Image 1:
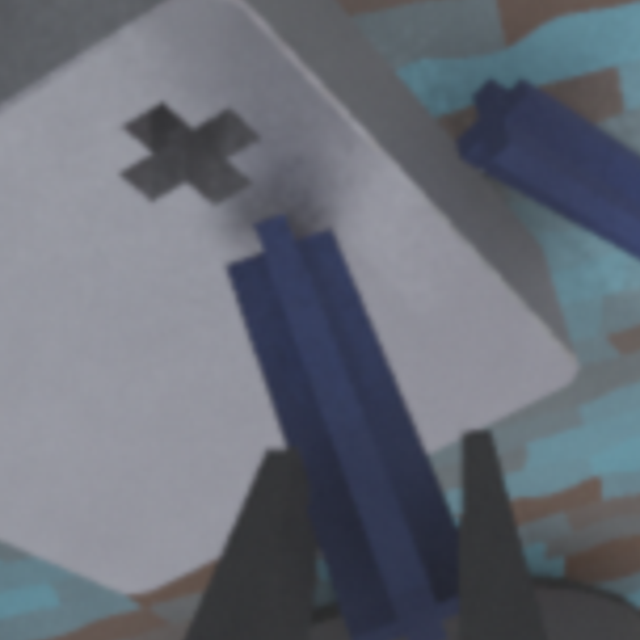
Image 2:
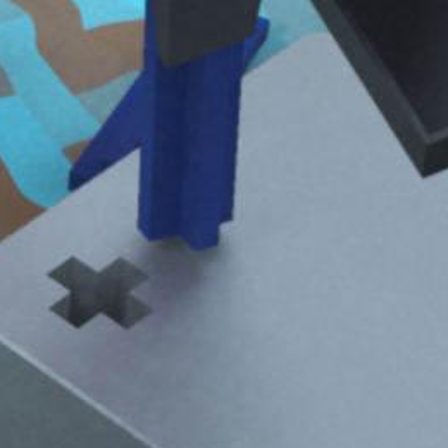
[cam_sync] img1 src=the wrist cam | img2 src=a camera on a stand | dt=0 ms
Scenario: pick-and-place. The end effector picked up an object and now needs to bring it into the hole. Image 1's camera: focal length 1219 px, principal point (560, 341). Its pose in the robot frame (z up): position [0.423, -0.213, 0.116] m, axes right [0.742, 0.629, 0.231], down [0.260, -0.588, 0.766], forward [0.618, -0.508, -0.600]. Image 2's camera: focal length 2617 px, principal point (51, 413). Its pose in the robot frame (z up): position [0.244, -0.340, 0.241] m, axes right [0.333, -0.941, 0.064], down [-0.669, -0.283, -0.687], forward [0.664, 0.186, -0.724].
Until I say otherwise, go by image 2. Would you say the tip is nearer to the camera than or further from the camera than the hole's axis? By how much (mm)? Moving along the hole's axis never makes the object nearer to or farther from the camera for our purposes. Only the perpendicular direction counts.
further, 11.6 mm
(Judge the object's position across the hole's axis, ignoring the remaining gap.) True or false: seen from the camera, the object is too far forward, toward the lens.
False
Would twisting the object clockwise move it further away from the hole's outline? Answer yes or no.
Yes
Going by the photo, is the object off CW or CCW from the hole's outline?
It's off 23° CW.
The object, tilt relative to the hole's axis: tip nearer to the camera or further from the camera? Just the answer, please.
nearer
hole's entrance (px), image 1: (189, 156)
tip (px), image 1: (282, 256)
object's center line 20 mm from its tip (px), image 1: (338, 403)
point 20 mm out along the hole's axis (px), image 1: (201, 315)
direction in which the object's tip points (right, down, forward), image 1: [-0.39, -0.73, 0.56]
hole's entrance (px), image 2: (99, 292)
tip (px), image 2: (185, 224)
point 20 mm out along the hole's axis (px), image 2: (113, 166)
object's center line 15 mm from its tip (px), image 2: (190, 118)
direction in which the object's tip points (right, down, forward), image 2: [-0.01, 0.79, 0.61]
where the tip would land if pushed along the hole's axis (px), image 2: (183, 236)
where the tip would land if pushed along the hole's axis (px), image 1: (280, 242)
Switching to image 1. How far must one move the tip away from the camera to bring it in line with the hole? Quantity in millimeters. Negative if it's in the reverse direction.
-12.6
